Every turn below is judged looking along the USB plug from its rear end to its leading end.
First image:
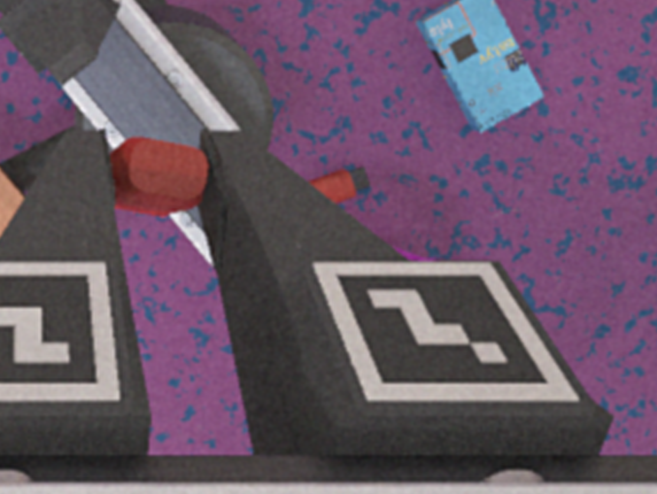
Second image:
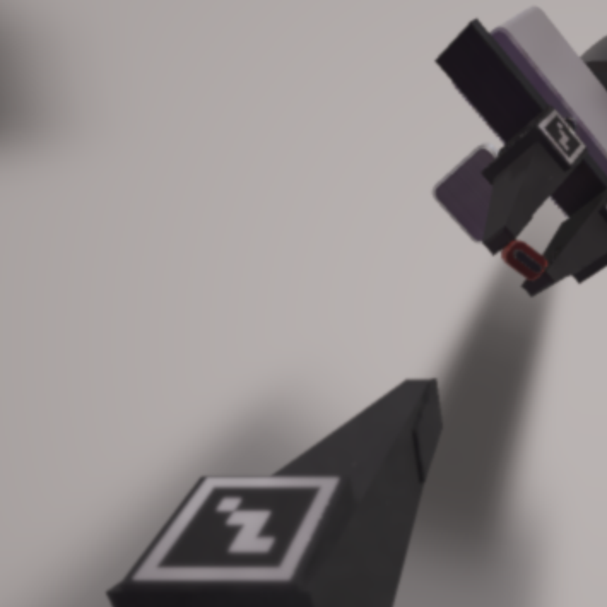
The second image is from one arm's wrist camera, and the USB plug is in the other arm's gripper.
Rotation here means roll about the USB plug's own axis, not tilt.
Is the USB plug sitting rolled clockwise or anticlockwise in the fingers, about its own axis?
clockwise
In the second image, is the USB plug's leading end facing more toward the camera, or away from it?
toward
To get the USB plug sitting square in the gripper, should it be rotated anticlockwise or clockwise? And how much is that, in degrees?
10 degrees anticlockwise
